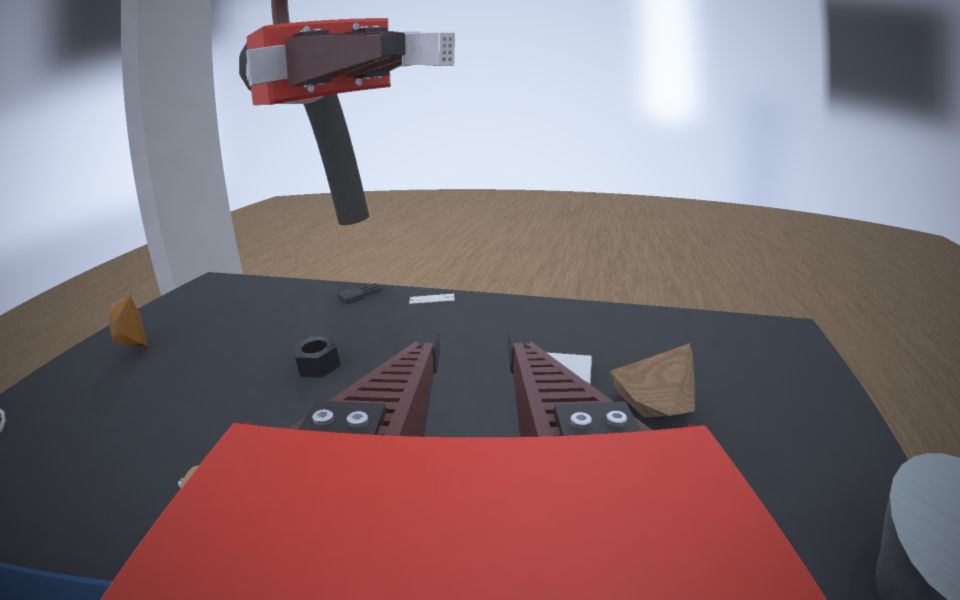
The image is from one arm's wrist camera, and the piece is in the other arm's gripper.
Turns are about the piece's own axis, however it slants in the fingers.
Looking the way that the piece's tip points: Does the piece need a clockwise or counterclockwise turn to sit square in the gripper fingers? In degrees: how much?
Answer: 0°
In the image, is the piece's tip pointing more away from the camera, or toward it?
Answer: Toward
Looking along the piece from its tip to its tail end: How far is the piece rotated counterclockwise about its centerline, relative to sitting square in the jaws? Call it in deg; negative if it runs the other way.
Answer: 0
